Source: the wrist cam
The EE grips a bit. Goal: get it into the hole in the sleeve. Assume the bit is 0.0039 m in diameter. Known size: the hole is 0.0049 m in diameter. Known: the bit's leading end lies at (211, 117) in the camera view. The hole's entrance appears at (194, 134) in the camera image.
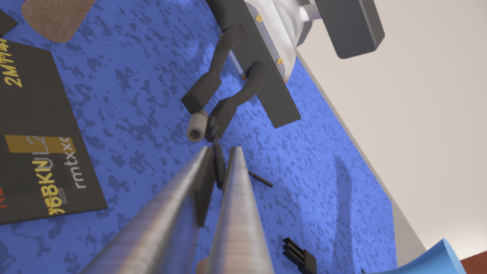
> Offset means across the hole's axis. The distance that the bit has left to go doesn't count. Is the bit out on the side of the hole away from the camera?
No

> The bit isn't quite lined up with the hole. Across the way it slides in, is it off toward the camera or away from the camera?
toward

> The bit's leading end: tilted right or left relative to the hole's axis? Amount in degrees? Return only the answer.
left, 7°

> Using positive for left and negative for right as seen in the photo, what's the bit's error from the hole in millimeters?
-5.5 mm

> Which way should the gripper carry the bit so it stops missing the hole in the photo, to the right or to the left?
It should carry it to the left.
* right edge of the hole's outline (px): (200, 135)
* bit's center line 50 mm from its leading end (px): (221, 174)
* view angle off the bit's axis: 22°
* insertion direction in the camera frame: [-0.07, -0.48, 0.88]
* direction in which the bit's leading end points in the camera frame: [-0.20, -0.47, 0.86]
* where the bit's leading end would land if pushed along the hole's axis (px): (211, 117)
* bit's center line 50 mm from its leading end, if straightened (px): (200, 175)
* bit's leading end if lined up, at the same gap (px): (194, 134)
